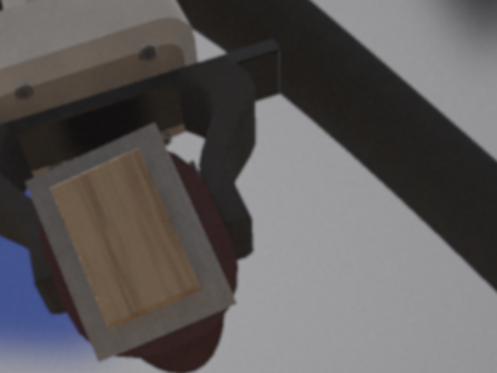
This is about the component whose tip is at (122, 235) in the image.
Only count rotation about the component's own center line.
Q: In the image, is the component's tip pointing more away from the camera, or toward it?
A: Toward
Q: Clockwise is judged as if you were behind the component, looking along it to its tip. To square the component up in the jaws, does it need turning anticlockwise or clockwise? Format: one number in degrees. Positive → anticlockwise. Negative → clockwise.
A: 6
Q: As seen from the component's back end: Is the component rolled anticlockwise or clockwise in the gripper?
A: Clockwise
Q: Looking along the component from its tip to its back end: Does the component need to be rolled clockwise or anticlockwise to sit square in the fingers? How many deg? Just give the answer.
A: Clockwise, 6°
